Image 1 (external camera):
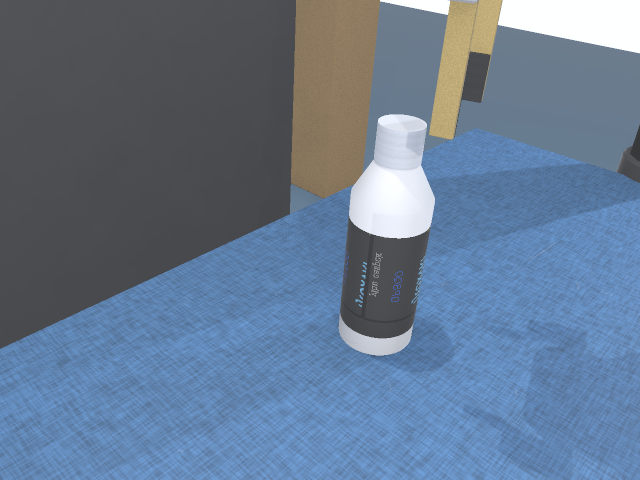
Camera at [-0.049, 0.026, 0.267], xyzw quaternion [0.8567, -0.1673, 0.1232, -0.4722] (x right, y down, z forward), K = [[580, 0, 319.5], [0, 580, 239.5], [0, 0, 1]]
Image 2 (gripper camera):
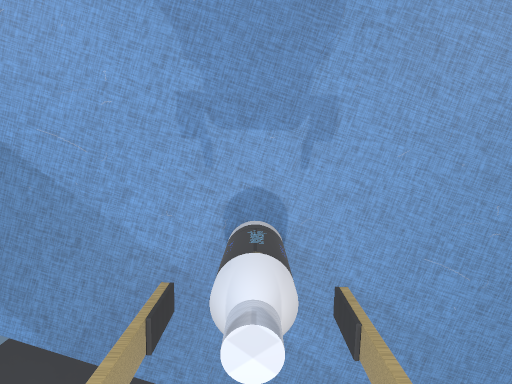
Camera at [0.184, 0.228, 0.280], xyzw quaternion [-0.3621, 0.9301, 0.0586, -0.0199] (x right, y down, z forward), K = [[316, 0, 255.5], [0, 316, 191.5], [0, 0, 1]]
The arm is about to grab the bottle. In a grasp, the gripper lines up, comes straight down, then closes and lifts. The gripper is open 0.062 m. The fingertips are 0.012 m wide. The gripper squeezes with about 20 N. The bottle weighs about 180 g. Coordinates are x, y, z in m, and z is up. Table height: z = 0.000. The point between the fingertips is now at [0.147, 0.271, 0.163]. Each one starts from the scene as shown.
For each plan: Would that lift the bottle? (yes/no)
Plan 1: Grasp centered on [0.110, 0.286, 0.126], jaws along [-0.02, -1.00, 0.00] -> no
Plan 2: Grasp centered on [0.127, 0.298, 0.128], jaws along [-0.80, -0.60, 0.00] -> yes
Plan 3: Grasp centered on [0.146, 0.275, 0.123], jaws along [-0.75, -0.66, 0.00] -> no
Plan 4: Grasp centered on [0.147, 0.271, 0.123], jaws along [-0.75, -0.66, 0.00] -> no
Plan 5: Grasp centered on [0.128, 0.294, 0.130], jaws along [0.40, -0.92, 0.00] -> yes
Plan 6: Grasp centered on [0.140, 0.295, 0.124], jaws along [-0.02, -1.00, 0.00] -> no
